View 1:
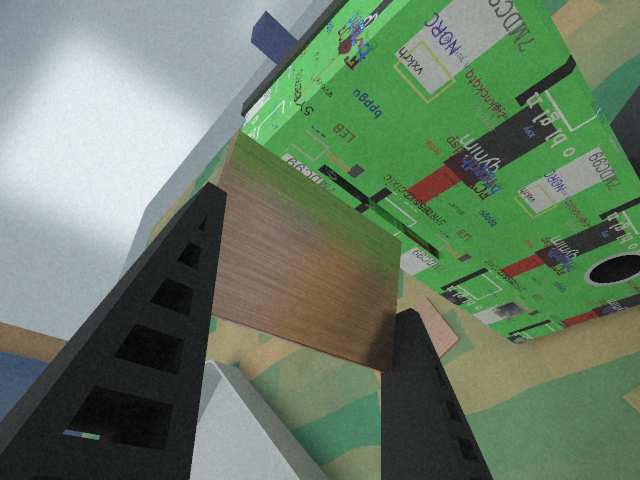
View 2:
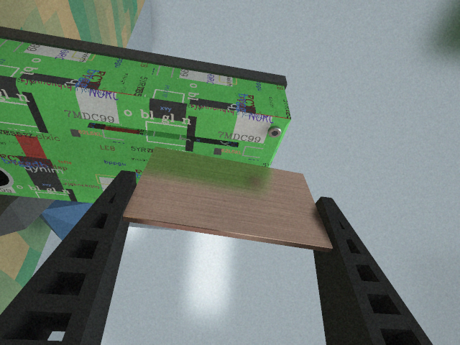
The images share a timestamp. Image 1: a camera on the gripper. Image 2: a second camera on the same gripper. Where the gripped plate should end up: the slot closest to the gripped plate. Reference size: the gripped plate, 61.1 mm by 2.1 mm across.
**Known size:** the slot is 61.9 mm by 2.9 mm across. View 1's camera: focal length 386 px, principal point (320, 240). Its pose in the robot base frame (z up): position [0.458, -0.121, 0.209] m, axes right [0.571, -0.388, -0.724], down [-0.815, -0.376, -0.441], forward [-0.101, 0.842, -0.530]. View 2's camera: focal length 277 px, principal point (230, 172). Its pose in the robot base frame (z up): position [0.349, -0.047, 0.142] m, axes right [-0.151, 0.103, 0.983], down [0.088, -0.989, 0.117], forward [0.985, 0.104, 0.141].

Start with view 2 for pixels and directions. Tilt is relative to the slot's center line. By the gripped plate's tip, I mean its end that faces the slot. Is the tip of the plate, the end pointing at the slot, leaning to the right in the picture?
Yes
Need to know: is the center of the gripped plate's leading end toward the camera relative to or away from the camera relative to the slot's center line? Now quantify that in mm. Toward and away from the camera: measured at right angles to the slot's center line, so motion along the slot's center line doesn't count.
1.4 mm away
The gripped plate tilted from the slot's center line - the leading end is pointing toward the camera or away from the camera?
away
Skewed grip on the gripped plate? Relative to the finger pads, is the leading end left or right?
right
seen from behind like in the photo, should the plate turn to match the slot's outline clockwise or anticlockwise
anticlockwise
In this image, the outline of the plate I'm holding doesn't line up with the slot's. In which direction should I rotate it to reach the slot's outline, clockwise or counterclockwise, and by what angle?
Counterclockwise, 2°.
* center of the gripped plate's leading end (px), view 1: (331, 195)
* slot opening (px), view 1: (390, 218)
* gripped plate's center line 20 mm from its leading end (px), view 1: (319, 264)
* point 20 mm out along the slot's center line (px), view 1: (398, 269)
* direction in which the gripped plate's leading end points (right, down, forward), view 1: [0.16, -0.89, 0.42]
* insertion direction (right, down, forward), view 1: [0.00, -0.77, 0.64]
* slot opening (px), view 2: (165, 135)
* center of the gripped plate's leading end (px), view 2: (230, 162)
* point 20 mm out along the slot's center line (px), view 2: (157, 172)
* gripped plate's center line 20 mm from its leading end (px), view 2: (231, 192)
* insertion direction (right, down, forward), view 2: [0.00, -0.77, 0.64]
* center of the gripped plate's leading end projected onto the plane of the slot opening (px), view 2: (230, 145)
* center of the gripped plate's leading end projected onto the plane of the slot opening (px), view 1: (331, 171)
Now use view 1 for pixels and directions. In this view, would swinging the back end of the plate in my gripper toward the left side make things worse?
Yes
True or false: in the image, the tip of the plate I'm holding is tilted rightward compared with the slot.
True
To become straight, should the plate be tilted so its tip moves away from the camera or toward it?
It should be tilted so its tip moves away from the camera.
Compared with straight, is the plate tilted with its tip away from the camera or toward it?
It's tilted with its tip toward the camera.
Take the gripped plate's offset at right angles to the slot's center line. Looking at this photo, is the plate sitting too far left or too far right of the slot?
It's sitting too far left.
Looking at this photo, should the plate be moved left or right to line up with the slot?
It should be moved right.
